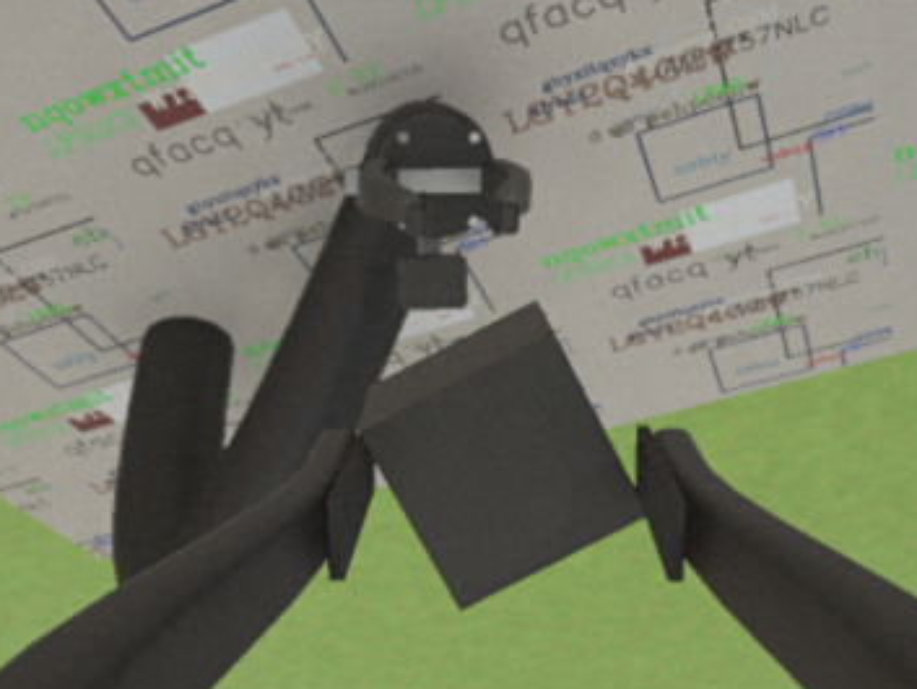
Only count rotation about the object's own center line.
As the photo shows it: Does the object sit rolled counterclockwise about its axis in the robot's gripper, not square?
Yes
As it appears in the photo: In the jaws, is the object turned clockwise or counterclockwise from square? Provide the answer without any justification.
Counterclockwise
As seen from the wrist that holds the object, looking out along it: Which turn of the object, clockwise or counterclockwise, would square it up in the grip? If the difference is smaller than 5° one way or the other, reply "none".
Clockwise
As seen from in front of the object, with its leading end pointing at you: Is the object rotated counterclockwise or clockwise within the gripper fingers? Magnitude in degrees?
27° clockwise
